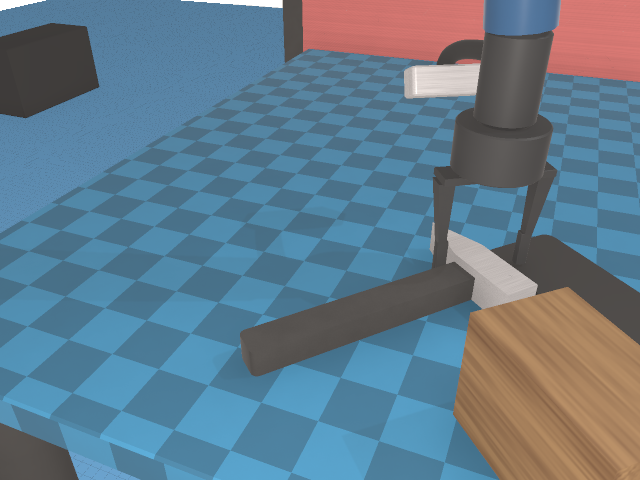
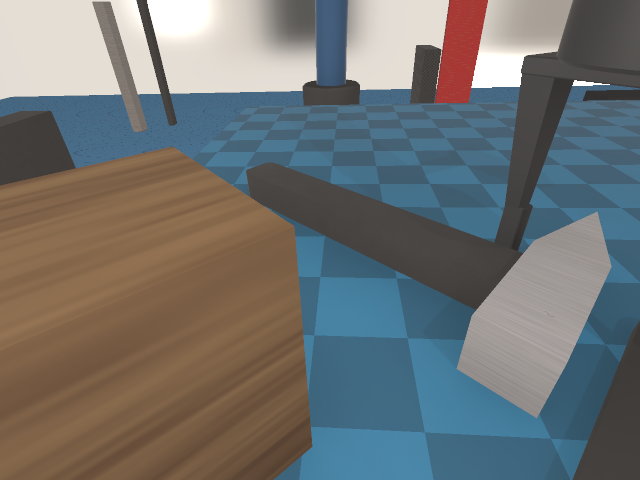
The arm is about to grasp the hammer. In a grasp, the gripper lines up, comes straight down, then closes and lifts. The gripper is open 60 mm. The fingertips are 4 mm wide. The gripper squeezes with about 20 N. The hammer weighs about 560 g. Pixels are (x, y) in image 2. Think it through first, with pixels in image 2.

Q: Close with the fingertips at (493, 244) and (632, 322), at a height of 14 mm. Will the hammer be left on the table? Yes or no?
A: Way in: clear.
The fingers overlap it by 14 mm from their tips.
Width at the pads: 28 mm
Once gripped, the pads press on it about 10° from head-on.
Weight: about 560 g
Center of mass: (518, 288), 19 mm horizontally from the middle of where it's gripped
The pads can hold that.
Answer: No
